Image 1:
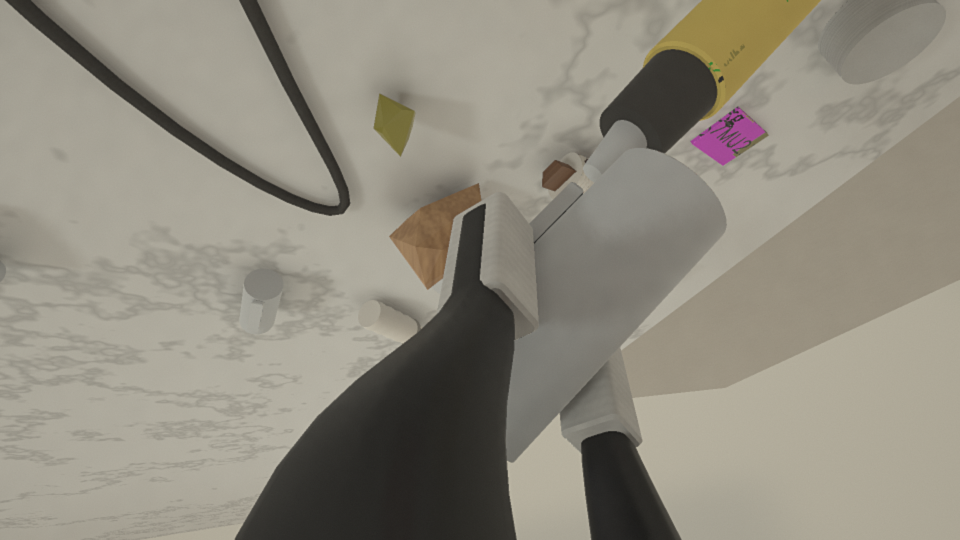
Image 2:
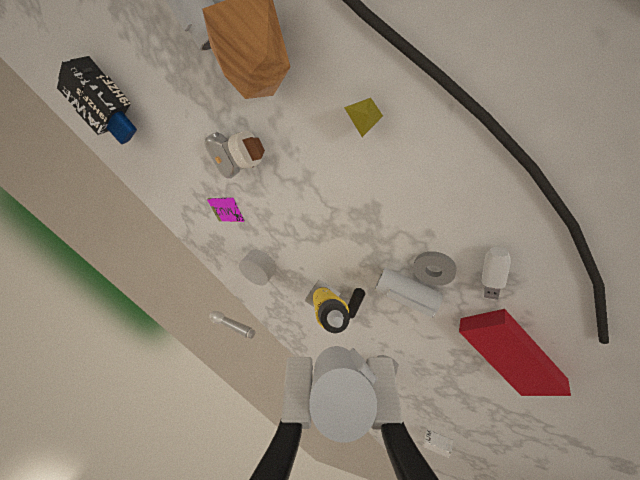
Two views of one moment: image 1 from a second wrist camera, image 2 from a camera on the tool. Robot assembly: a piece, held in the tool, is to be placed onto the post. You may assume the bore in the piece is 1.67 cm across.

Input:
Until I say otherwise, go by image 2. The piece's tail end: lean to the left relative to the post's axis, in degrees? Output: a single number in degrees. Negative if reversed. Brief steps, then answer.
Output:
Leading end at (336, 369)
30 mm back along its center line: (340, 389)
If it were straight, that would be at (345, 399)
The difference has a component of 4.8 px to the left
At about 3.04 px/mm, that's 4.8 / 3.04 = 1.6 mm
Its tail end leans asin(1.6 / 30) = 3° that way, so its leading end points to the right
Answer: 3
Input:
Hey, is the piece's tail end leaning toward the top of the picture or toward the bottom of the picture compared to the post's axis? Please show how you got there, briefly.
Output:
Leading end at (336, 369)
30 mm back along its center line: (340, 389)
If it were straight, that would be at (345, 399)
The difference has a component of 9.5 px toward the top of the picture
At about 3.21 px/mm, that's 9.5 / 3.21 = 3.0 mm
Its tail end leans asin(3.0 / 30) = 6° that way, so its leading end points toward the bottom of the picture
Answer: up
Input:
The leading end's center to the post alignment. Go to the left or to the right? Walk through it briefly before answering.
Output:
Leading end at (336, 369), post at (337, 322)
Gap along the axis ≈ 2.8 mm
Pushed straight on, it lands at (336, 367)
Its miss has a component of 1.7 px to the left
Scale that way ≈ 2.25 px/mm
Offset = 1.7 / 2.25 = 0.8 mm
Answer: right
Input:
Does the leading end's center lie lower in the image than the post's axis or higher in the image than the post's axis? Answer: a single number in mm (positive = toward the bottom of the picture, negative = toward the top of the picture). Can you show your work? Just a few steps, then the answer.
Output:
Leading end at (336, 369), post at (337, 322)
Gap along the axis ≈ 2.8 mm
Pushed straight on, it lands at (336, 367)
Its miss has a component of 45.2 px toward the bottom of the picture
Scale that way ≈ 2.34 px/mm
Offset = 45.2 / 2.34 = 19.3 mm
Answer: 19.3
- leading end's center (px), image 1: (669, 194)
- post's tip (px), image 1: (593, 174)
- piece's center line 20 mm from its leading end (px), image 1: (581, 288)
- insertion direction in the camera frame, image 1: [0.69, -0.69, 0.22]
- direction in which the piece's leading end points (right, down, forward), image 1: [0.70, -0.70, 0.11]
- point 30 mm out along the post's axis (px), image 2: (346, 336)
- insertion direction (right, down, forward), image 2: [-0.04, 0.11, 0.99]
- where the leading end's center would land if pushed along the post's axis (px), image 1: (680, 183)
